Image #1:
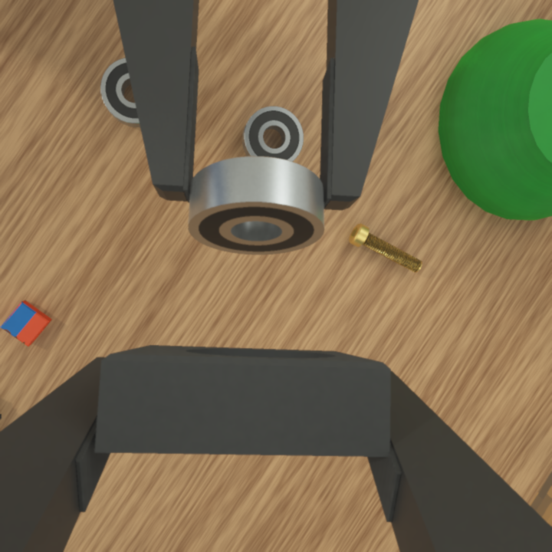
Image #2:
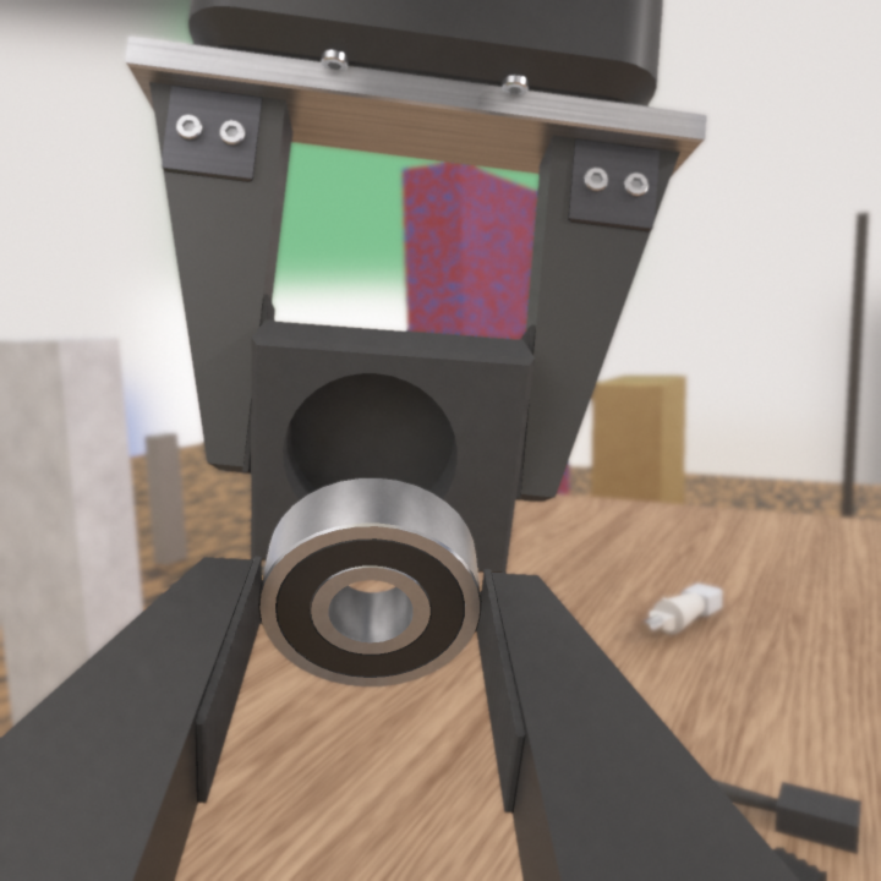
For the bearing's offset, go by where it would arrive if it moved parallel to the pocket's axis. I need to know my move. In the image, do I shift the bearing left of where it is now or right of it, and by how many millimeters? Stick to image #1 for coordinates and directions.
Right of it, 2.0 mm
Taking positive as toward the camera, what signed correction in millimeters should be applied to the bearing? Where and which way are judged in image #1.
+6.3 mm
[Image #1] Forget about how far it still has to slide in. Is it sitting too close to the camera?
No
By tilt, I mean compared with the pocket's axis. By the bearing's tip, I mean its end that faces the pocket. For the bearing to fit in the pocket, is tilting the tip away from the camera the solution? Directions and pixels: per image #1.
Yes
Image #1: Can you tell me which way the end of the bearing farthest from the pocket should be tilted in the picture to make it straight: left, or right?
Right
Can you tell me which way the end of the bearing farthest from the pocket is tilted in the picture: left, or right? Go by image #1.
Left
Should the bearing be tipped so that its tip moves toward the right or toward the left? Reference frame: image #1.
Its tip should move toward the left.
